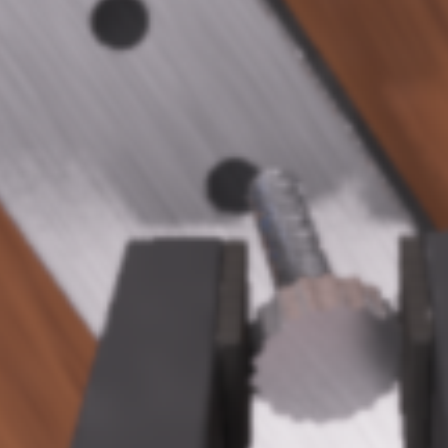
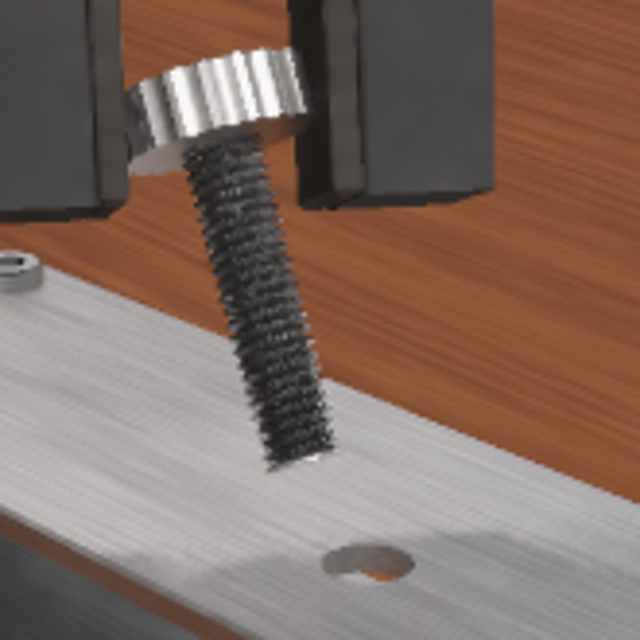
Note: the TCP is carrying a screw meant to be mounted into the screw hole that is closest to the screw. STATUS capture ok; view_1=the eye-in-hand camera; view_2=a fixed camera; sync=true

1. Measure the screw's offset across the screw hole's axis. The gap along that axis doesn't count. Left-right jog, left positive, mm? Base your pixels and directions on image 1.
5 mm
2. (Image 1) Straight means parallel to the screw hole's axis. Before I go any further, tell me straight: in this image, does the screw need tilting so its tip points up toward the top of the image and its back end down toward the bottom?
No
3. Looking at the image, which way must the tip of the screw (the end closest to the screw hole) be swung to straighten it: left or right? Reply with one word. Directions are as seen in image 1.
right
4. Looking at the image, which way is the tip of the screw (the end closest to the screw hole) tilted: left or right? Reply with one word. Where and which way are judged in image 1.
left
